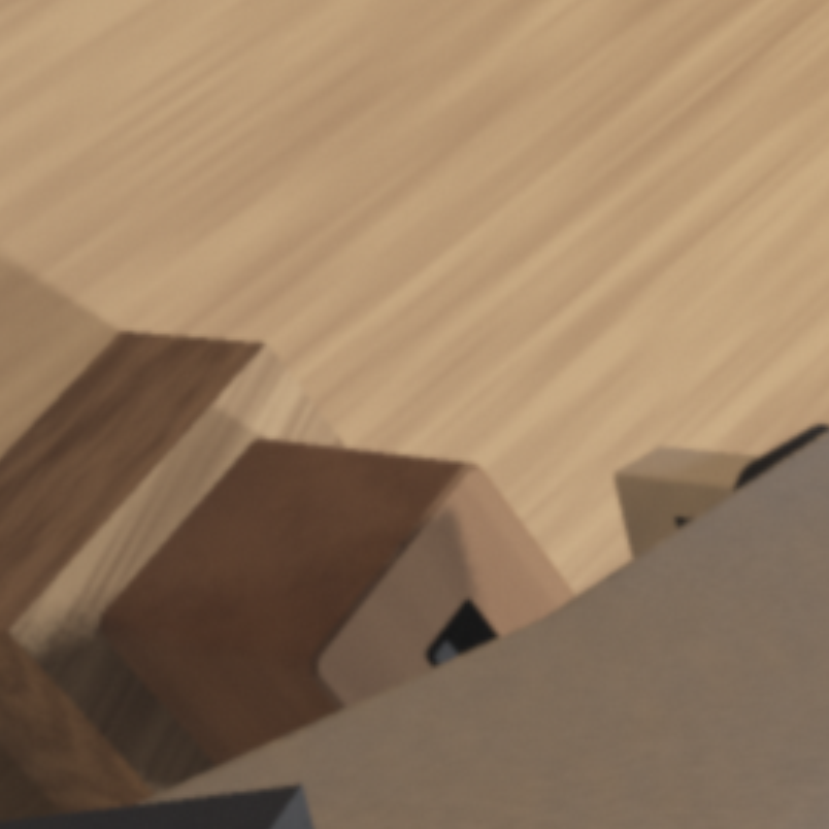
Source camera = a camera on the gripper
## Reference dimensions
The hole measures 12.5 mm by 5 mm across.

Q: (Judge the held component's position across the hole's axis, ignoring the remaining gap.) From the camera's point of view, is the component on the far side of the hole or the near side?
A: The near side
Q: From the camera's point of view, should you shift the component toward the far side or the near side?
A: The far side
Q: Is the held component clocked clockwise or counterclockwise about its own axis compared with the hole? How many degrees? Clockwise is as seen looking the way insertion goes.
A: Clockwise, 24 degrees
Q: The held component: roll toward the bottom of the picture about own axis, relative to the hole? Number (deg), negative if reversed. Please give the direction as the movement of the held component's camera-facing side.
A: -24
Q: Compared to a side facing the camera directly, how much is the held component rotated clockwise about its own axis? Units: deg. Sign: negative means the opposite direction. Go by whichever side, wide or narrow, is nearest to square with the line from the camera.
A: -29
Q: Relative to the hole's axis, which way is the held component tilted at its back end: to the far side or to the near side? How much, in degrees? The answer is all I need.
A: 0 degrees
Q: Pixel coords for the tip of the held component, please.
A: [656, 549]
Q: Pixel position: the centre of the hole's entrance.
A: [494, 687]
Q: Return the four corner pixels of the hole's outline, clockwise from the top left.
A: [468, 595], [563, 718], [520, 778], [422, 654]
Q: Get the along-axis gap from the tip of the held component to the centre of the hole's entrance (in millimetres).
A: 17 mm
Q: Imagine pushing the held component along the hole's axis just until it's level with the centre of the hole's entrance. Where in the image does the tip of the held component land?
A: [475, 523]
